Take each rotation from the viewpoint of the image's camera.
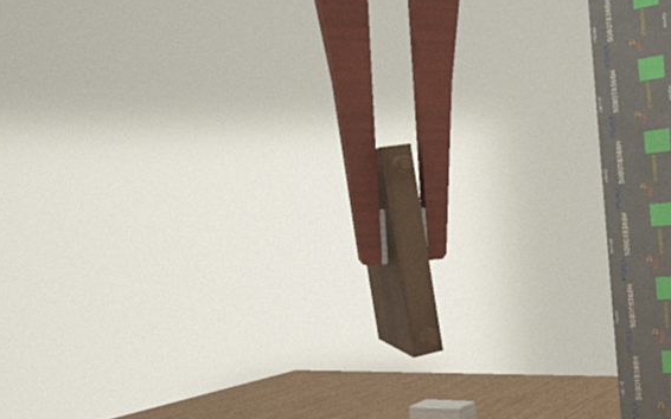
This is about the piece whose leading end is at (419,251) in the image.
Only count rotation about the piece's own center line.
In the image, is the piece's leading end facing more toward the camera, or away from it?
toward
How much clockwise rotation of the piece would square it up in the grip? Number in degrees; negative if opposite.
6
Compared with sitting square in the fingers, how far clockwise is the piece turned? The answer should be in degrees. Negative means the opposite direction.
-6
